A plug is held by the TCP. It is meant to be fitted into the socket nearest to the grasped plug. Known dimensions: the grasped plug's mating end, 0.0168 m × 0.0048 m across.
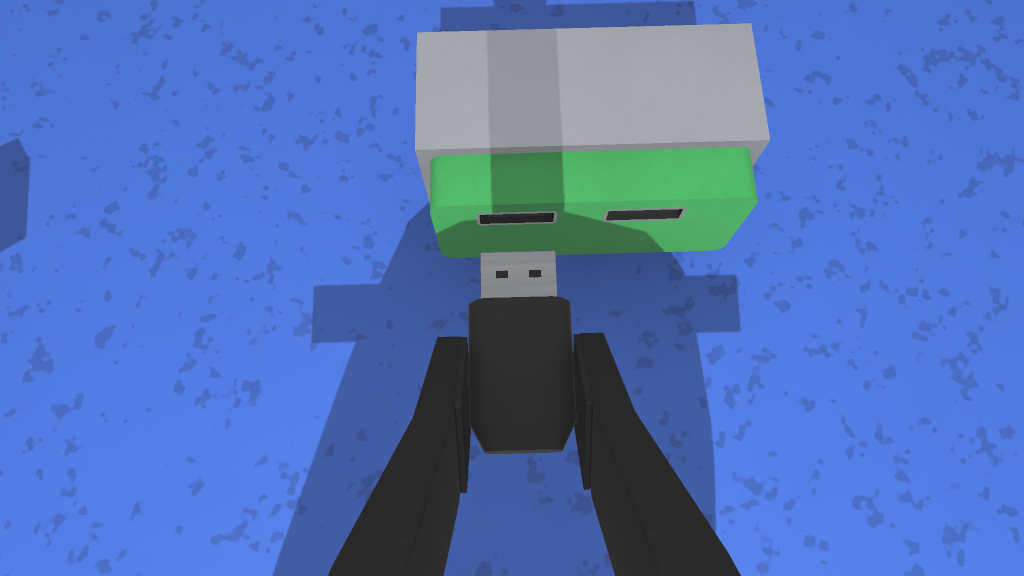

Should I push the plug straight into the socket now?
Yes. It's lined up and straight, so guide it straight in.
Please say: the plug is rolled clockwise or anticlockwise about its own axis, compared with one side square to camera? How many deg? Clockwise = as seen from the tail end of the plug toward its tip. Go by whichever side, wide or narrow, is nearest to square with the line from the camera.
Clockwise, 1°
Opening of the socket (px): [516, 218]
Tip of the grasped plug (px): [517, 255]
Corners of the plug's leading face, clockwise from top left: [480, 252], [555, 250], [554, 257], [481, 259]
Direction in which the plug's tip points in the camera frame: [-0.03, -0.95, 0.31]
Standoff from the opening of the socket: 9.2 mm
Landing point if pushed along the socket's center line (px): [516, 218]
